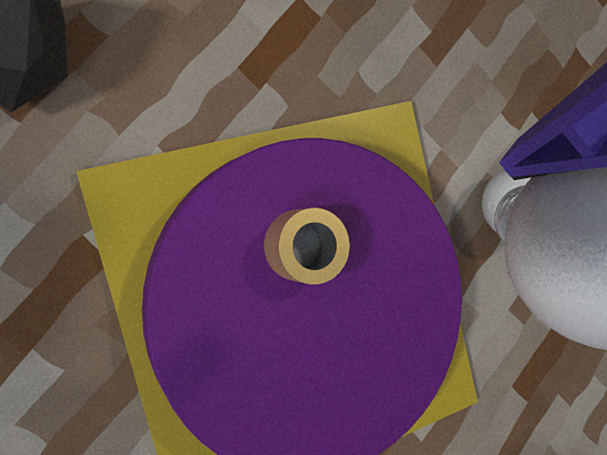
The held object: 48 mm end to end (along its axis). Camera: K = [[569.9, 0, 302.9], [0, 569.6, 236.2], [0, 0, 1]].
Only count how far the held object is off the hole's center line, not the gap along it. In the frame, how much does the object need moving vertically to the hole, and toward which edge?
7.6 mm, toward the bottom edge

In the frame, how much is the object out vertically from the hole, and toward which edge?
7.6 mm, toward the top edge

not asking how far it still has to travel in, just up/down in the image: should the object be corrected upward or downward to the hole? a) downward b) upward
a

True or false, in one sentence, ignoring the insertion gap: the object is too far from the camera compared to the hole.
True, it is too far from the camera.

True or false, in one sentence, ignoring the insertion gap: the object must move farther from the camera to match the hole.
False, it must not move farther from the camera.

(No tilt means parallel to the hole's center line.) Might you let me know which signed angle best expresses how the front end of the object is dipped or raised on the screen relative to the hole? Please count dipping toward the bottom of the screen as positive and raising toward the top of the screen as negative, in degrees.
-9°

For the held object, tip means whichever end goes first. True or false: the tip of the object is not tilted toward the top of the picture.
False

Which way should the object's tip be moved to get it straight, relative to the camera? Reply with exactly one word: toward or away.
toward

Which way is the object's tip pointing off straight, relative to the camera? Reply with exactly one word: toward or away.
away

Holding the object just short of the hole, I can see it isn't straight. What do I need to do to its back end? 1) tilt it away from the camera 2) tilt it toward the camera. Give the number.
1
